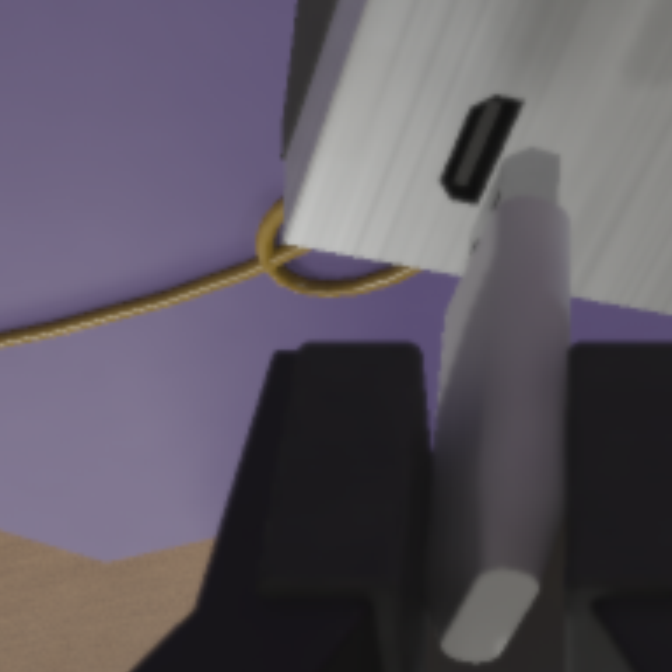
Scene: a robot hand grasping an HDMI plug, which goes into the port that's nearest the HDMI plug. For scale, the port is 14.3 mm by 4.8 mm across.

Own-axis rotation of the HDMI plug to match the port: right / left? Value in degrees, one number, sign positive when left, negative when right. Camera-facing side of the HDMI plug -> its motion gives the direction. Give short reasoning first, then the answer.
Across its tip, its midline runs from (487, 194) to (533, 207)
Matched to the port, that would run from (487, 194) to (533, 207)
So it's rolled about 0°
=> 0
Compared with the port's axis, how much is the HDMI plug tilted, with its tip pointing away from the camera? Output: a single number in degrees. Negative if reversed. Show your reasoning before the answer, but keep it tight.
If it were straight, the HDMI plug would be seen about 44° from end-on
It's seen about 41° from end-on
Its tail end leans 44 - 41 = 3° towards the camera, so its tip points away from the camera
=> 3
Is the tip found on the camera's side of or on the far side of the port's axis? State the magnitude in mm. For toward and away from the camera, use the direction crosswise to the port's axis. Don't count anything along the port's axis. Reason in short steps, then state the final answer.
Tip at (510, 200), port at (477, 149)
Gap along the axis ≈ 8.9 mm
Pushed straight in, it lands at (504, 136)
Its miss has a component of 10.5 px towards the camera
Scale that way ≈ 7.71 px/mm
Offset = 10.5 / 7.71 = 1.4 mm
=> camera's side, 1.4 mm
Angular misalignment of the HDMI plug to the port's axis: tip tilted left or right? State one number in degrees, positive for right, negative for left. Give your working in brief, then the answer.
Tip at (510, 200)
30 mm back along its center line: (497, 452)
If it were straight, that would be at (535, 462)
The difference has a component of 37.3 px left
At about 12.67 px/mm, that's 37.3 / 12.67 = 2.9 mm
Its tail end leans asin(2.9 / 30) = 6° that way, so its tip points right
=> 6
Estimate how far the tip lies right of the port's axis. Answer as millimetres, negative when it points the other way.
2.6
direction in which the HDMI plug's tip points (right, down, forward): [0.00, -0.66, 0.75]
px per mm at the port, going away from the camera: 7.7
